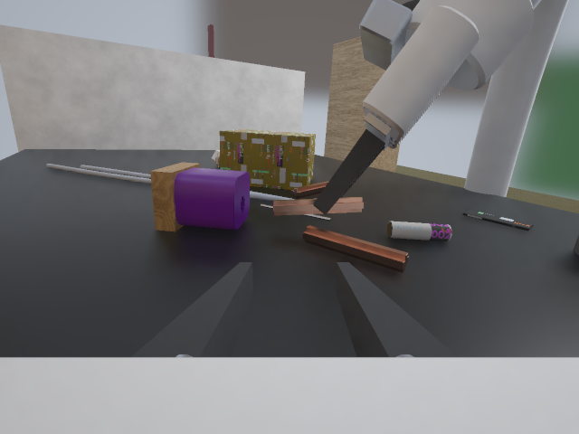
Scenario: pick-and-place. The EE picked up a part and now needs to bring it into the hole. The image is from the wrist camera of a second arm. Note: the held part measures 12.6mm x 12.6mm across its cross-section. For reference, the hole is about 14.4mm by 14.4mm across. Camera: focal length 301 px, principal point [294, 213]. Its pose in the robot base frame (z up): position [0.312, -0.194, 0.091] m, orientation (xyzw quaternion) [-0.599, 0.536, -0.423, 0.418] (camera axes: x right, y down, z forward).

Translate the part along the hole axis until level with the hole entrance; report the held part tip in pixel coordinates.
[243, 205]
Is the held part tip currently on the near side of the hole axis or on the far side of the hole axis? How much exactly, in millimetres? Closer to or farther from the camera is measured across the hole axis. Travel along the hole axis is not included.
Can't tell exactly from this view: probably between 9 mm to the near side and 5 mm to the far side. I'd look again from closer, or from another side.
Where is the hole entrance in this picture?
[242, 204]
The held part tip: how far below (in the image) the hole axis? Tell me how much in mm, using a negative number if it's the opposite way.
1
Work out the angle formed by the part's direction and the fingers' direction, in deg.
54°
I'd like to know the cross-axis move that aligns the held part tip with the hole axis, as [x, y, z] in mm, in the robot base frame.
[-0.9, 0.0, 1.0]
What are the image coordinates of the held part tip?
[273, 207]
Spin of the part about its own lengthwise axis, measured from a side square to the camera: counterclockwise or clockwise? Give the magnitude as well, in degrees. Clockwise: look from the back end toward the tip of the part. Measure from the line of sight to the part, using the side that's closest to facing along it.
Unclear from this view: probably between 6° clockwise and 26° counterclockwise. A closer look or another angle would help.
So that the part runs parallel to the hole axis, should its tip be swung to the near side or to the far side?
Far side
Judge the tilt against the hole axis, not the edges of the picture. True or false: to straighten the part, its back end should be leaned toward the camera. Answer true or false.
true
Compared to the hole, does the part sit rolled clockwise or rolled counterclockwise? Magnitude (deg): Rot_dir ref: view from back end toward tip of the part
Can't tell exactly from this view: probably between 22° clockwise and 10° counterclockwise. I'd look again from closer, or from another side.
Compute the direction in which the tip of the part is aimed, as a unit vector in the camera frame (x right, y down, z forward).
[-1.00, 0.04, -0.08]
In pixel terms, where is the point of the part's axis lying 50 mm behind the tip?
[331, 205]
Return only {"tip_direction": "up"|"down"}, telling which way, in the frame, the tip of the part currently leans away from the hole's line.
{"tip_direction": "down"}
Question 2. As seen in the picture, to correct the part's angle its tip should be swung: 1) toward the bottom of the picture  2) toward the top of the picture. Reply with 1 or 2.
2
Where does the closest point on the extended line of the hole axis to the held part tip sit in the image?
[273, 207]
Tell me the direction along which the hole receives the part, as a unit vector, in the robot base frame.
[0.04, 1.00, 0.00]
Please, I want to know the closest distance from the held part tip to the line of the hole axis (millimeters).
1 mm
